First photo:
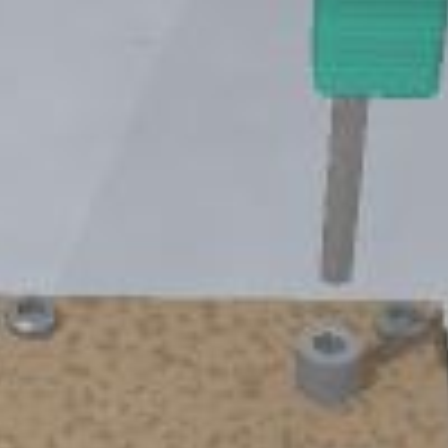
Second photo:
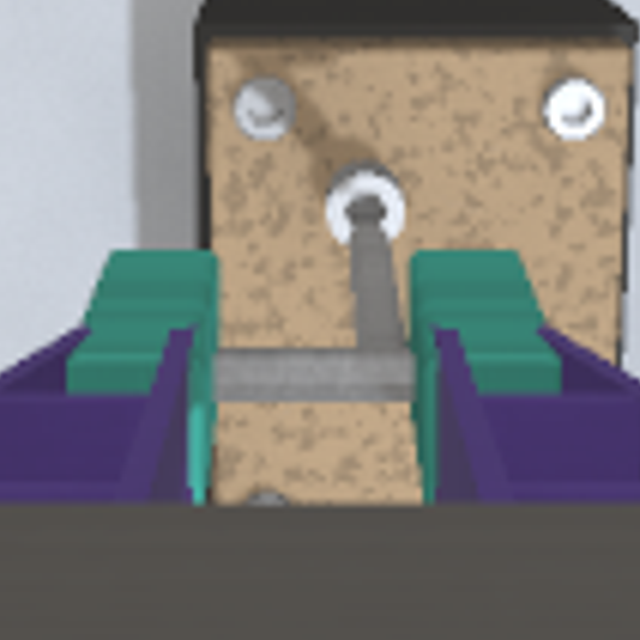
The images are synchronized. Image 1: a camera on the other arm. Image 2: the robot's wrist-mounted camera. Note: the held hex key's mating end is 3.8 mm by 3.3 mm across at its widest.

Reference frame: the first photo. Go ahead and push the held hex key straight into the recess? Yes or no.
Yes. It's lined up and straight, so push it straight in.
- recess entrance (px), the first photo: (330, 342)
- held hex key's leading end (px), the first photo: (335, 276)
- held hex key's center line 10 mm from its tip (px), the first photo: (342, 191)
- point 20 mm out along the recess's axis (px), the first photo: (343, 178)
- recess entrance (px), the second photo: (365, 212)
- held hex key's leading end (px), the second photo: (368, 238)
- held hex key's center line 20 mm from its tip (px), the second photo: (377, 310)
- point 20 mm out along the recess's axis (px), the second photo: (373, 277)
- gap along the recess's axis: 9 mm
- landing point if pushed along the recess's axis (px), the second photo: (365, 212)
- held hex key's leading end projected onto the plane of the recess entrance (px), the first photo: (330, 342)

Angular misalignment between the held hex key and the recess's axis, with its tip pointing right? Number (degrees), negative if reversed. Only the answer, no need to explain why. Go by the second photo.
0
